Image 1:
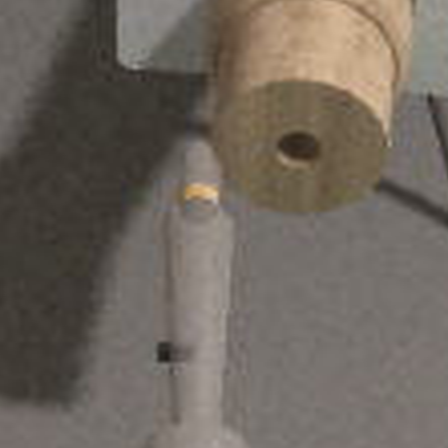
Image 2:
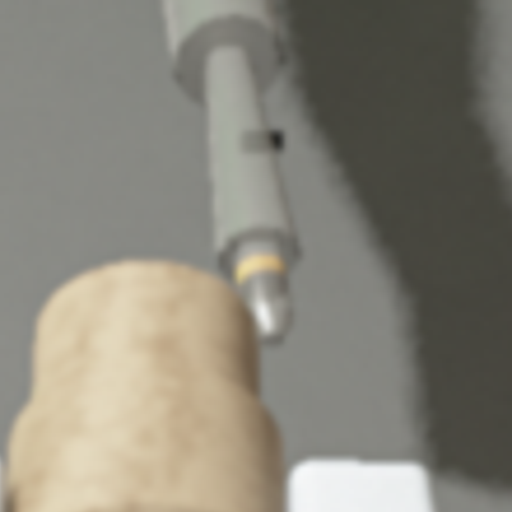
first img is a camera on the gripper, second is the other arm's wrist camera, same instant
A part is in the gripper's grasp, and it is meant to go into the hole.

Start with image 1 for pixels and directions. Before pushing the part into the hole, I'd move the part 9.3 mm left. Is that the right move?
No. That move goes the wrong way. Tilt the part's back end 5 deg left and 3 deg to the near side, pivoting on its tip. Shift the part 9.3 mm right. Then push it straight in.
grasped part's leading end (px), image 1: x=199, y=146
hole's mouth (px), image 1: x=299, y=149
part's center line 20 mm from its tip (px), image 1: x=196, y=325
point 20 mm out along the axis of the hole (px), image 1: x=284, y=320
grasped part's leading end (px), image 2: x=272, y=340
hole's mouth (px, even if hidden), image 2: x=147, y=341
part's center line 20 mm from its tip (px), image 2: x=244, y=165
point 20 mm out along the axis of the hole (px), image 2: x=149, y=156
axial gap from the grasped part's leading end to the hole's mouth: 0.5 mm
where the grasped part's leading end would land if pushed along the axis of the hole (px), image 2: x=272, y=345
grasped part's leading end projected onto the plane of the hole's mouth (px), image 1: x=199, y=142
